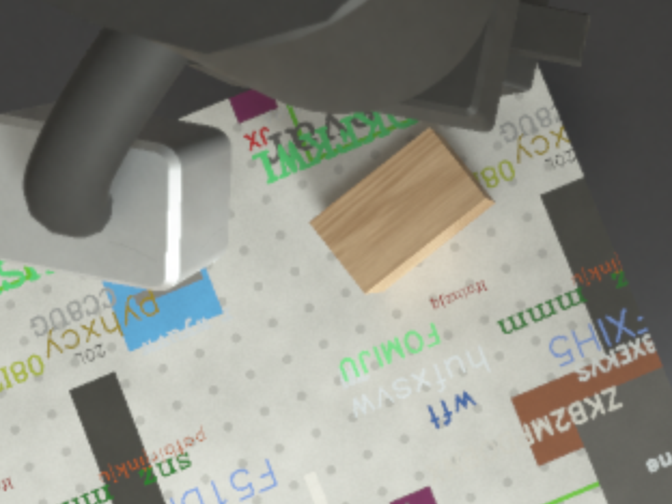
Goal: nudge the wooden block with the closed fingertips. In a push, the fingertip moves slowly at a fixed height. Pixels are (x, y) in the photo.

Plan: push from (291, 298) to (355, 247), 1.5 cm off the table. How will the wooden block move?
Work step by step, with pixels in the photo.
In the photo, it goes mostly right.
The center of mass is at (405, 212).
The push's line passes through the center of mass.
Pushing right, through the center of mass, slides it with almost no turn.
Answer: It slides along with almost no turn.
